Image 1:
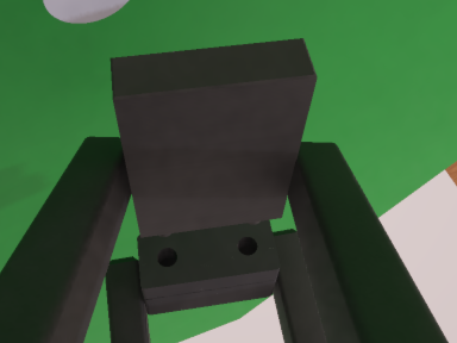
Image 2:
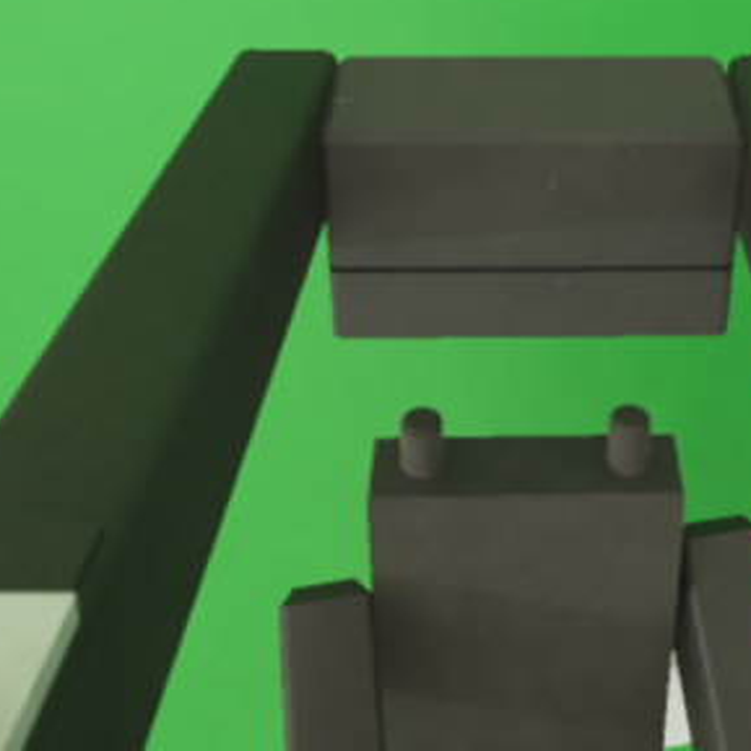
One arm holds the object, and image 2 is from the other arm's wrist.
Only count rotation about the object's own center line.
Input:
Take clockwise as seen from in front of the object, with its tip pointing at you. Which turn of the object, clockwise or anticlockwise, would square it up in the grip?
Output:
anticlockwise

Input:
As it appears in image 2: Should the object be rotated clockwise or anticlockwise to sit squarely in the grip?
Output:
anticlockwise
